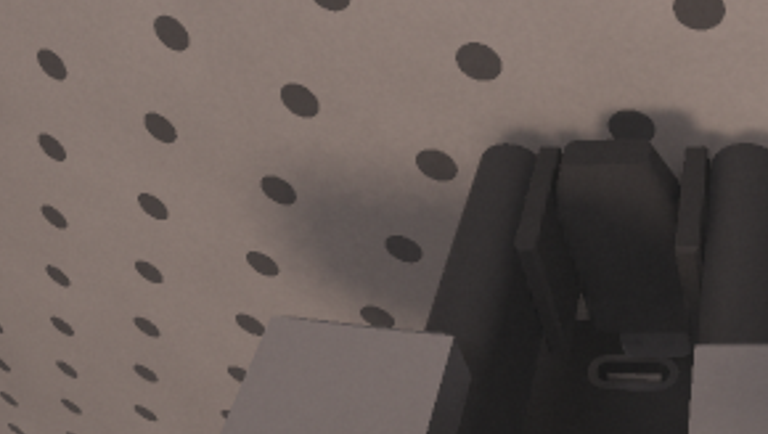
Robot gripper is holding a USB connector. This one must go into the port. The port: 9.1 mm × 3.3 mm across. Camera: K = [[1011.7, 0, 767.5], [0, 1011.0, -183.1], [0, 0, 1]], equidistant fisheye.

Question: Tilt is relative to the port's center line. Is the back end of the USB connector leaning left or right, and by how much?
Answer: Left, 2.0°

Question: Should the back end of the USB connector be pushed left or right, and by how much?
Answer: Right, 2.0°

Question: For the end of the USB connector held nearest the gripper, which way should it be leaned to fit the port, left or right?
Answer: right

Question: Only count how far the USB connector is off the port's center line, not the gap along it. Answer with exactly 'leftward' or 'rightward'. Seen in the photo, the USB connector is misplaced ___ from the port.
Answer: rightward
